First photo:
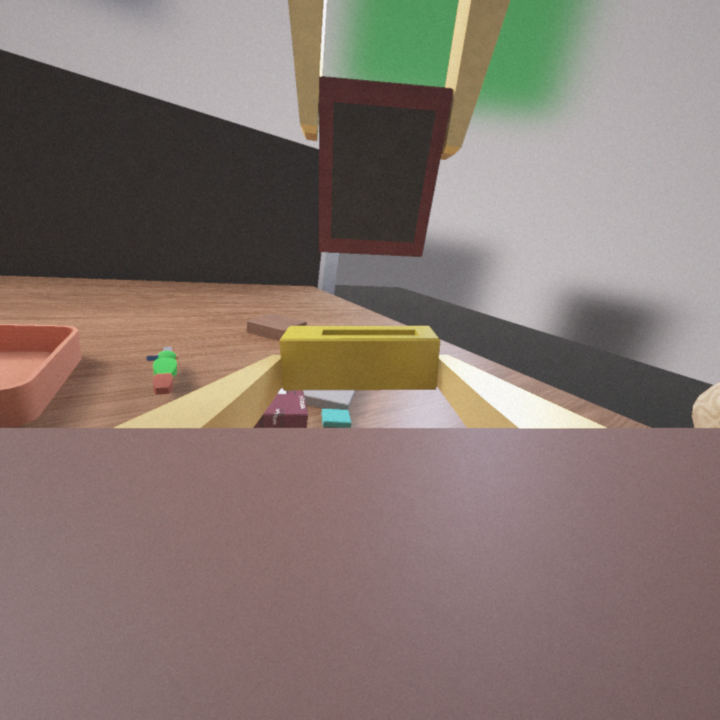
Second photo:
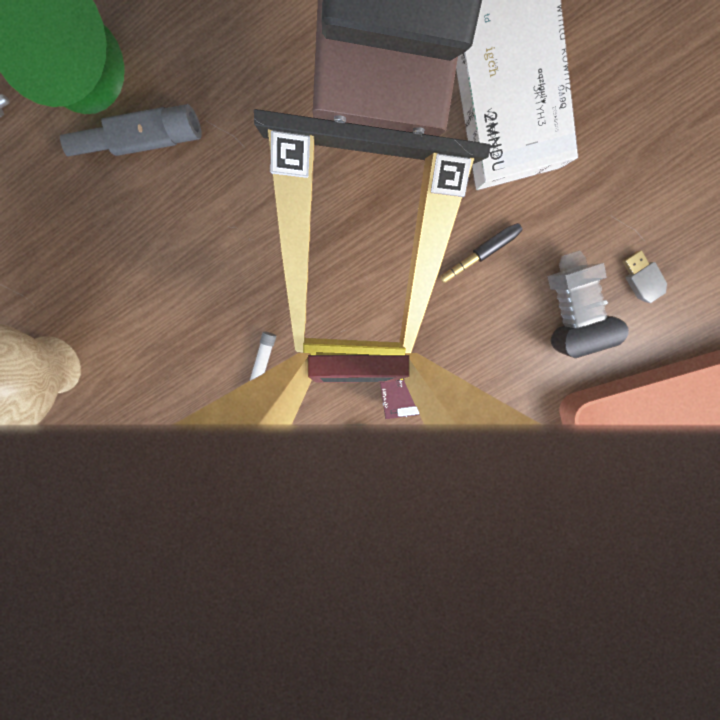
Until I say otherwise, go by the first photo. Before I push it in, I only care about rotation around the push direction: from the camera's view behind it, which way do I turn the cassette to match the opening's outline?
Clockwise
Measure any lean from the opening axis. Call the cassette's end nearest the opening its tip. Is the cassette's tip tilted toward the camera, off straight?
No.
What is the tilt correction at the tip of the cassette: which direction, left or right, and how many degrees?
Right, 4°
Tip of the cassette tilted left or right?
Left
